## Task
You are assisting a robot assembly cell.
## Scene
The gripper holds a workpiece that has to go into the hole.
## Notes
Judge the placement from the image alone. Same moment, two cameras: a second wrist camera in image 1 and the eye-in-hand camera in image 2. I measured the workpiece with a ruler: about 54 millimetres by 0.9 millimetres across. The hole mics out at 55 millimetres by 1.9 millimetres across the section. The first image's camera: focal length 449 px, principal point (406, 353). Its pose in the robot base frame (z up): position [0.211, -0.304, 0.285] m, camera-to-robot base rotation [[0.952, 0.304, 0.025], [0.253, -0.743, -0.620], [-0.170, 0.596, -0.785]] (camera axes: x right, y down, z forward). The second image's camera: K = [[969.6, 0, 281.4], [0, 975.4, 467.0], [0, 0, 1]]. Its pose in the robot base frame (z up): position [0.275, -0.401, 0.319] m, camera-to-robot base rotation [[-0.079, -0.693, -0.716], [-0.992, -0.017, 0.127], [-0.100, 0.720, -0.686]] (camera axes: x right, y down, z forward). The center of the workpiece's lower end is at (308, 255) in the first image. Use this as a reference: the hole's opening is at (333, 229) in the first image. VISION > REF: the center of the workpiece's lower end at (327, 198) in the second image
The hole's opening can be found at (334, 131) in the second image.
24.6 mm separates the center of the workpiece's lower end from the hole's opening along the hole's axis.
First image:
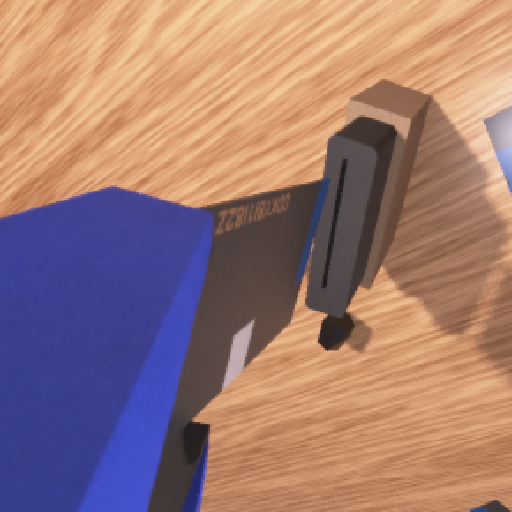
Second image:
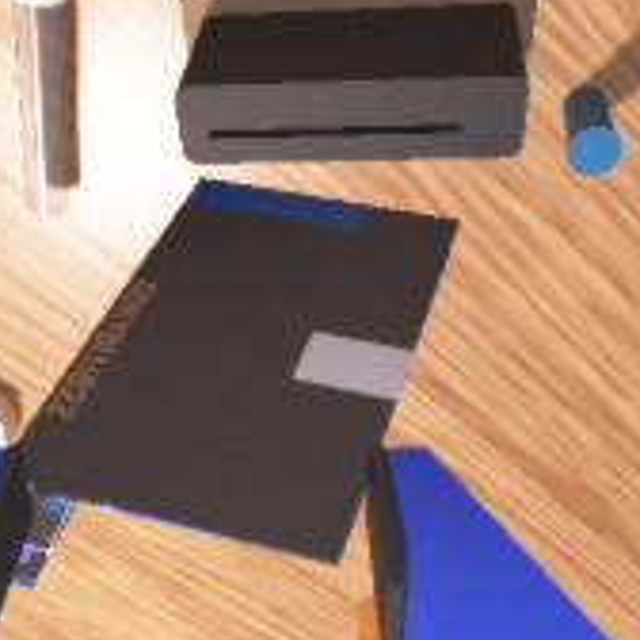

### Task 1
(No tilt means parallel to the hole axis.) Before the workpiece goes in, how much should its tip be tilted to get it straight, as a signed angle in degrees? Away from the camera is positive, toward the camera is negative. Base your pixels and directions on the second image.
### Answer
+3°
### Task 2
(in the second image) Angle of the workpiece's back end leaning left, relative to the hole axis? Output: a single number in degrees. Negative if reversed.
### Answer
12
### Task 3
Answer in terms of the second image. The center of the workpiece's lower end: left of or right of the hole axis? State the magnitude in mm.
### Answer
0 mm
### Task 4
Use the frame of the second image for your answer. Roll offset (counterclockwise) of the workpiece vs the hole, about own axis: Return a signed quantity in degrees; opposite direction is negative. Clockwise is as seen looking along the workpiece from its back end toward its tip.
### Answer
-4
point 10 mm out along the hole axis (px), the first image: (325, 240)
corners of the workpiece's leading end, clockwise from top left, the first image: (327, 182), (329, 183), (291, 319), (289, 318)
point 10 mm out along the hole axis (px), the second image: (331, 155)
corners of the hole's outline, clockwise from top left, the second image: (211, 130), (461, 124), (460, 132), (212, 138)
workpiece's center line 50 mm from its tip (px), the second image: (242, 359)
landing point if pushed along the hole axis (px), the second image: (334, 138)
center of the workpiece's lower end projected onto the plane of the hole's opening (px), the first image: (329, 228)
